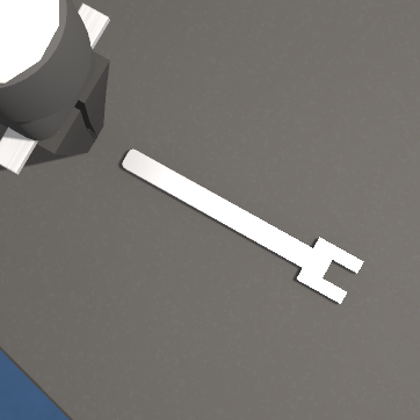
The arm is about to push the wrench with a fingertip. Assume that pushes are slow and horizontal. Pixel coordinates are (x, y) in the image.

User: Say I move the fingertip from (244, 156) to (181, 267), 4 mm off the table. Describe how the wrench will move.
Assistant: It slides, and turns counterclockwise by about 40° (seen from above).
